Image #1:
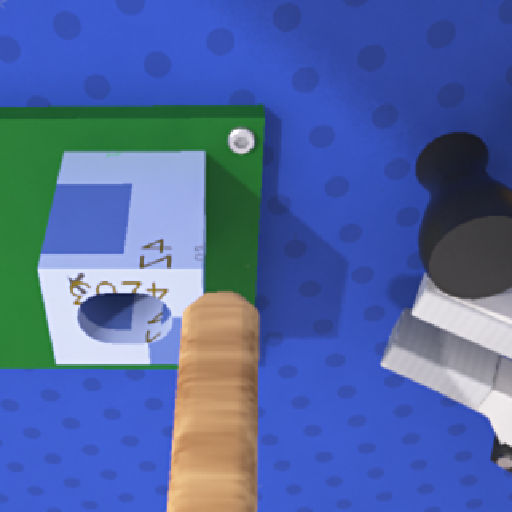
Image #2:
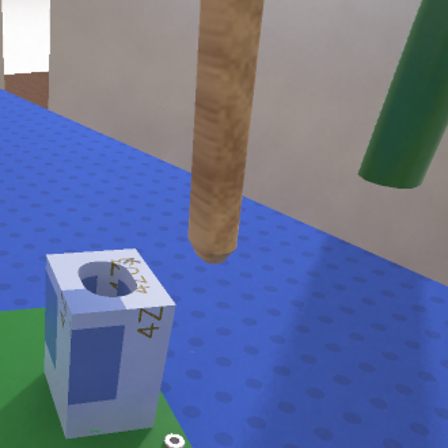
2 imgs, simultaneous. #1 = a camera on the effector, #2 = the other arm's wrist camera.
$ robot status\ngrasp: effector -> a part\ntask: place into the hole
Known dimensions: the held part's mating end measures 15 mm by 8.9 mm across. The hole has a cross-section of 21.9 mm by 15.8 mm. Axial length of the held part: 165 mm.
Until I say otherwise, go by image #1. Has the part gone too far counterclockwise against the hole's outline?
Yes
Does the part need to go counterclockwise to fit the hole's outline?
No
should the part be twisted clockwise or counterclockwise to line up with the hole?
clockwise
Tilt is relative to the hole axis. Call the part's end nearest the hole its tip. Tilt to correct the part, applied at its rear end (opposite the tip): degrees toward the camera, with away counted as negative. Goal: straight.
7°
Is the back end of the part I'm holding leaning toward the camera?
No.
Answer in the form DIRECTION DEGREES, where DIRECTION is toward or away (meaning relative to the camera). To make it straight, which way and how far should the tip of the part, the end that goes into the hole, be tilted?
away 7
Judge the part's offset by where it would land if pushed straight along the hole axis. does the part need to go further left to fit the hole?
yes
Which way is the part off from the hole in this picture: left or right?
right
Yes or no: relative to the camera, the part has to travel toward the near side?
No
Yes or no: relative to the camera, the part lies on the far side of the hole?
No
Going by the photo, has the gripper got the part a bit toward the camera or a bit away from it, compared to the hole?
A bit toward the camera, 21.4 mm.
